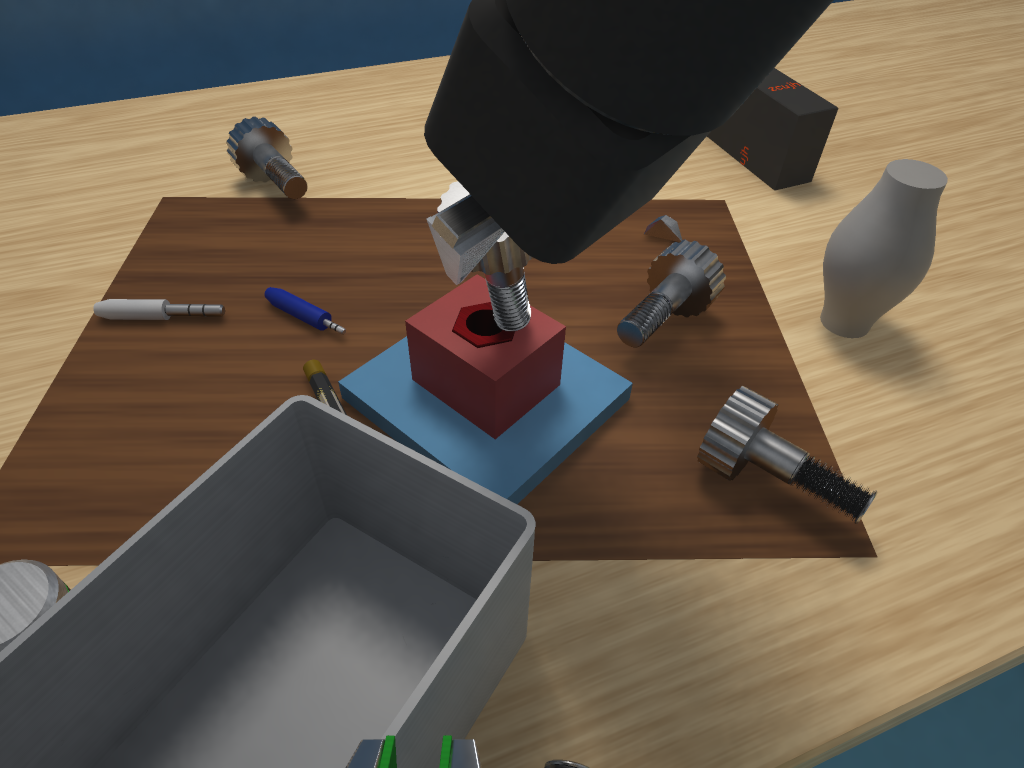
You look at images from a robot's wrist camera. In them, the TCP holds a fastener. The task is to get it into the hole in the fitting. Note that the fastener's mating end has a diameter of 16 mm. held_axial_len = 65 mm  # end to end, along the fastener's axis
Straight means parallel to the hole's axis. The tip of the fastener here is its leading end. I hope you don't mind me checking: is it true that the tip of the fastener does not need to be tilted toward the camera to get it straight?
No
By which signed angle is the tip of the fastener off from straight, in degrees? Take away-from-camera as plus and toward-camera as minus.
+11°
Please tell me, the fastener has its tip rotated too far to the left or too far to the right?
Too far to the right.
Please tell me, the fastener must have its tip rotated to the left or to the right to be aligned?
To the left.
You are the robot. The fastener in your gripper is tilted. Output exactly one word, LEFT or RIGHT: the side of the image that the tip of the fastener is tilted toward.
RIGHT
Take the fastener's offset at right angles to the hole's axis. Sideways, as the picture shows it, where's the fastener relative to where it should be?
Too far right
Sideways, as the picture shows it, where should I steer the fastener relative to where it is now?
Further left
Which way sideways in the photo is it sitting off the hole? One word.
right
